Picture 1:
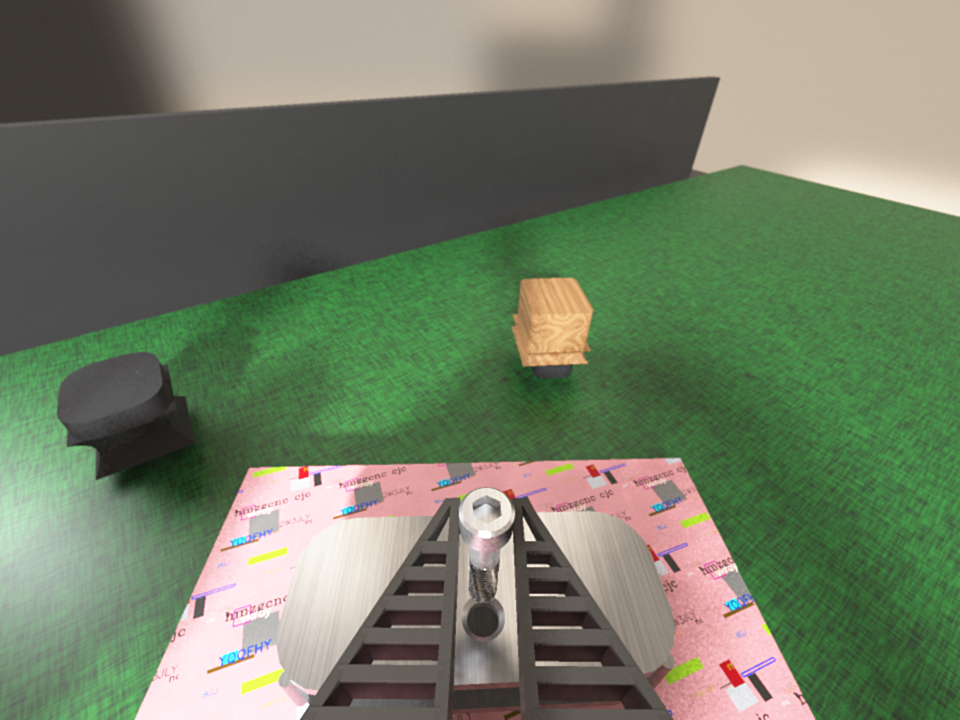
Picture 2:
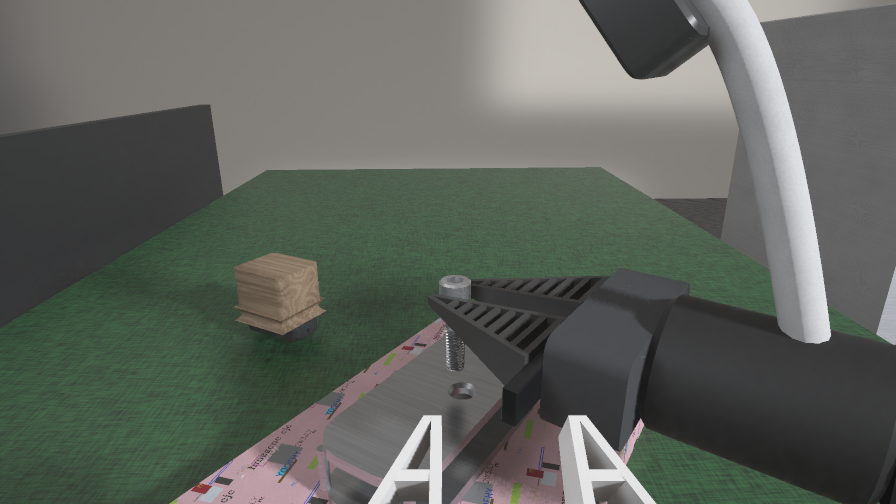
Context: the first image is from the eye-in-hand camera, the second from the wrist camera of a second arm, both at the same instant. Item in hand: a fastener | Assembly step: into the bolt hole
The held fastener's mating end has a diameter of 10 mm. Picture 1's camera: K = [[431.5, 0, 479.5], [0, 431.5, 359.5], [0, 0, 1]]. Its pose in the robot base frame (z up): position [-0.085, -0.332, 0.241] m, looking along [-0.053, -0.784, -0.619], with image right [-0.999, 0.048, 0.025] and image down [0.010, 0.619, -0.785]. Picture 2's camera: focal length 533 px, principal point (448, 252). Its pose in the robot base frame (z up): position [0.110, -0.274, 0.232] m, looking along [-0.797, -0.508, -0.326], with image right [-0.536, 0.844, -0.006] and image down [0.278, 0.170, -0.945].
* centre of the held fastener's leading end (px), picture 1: (482, 588)
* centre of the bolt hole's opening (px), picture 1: (483, 616)
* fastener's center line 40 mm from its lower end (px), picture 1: (486, 524)
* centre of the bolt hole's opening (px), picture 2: (462, 390)
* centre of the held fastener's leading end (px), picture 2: (455, 367)
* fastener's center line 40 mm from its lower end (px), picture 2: (455, 295)
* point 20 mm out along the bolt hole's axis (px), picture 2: (462, 356)
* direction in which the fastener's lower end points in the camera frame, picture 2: [0.01, 0.94, 0.33]
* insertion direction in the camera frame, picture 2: [0.01, 0.95, 0.33]
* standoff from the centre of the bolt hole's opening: 0.0128 m
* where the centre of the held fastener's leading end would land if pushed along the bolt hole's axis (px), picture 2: (455, 388)
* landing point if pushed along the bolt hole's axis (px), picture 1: (481, 604)
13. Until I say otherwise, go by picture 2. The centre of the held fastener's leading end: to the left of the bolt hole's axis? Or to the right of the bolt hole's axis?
left
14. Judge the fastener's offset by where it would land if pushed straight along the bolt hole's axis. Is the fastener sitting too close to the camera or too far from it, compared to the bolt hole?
Too far
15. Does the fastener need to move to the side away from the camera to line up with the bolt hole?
No
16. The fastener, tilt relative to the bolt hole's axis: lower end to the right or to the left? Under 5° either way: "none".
none
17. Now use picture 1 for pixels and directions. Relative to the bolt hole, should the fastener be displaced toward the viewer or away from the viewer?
Toward the viewer
